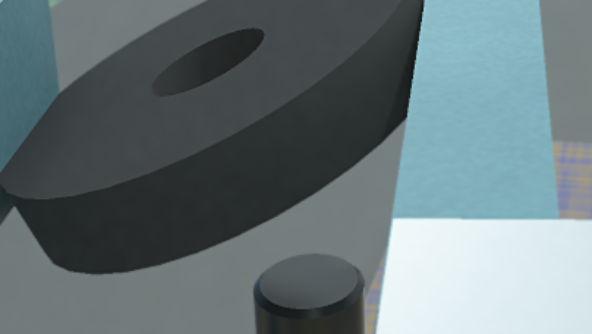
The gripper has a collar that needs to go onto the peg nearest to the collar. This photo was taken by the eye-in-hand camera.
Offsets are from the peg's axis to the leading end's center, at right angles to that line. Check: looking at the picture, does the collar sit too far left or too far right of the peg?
Too far left

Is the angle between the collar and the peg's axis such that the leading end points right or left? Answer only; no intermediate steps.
Right

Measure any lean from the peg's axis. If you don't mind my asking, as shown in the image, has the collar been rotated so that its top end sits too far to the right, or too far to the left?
Its top end sits 23° too far to the left.

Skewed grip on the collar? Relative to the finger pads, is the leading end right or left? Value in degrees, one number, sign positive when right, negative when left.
+23
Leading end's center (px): (246, 131)
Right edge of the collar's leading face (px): (441, 38)
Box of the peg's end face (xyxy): [259, 253, 357, 308]
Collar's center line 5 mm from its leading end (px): (224, 92)
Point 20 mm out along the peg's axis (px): (301, 115)

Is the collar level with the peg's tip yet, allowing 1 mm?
No
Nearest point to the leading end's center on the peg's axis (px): (302, 132)
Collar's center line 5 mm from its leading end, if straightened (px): (244, 88)
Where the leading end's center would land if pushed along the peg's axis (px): (256, 280)
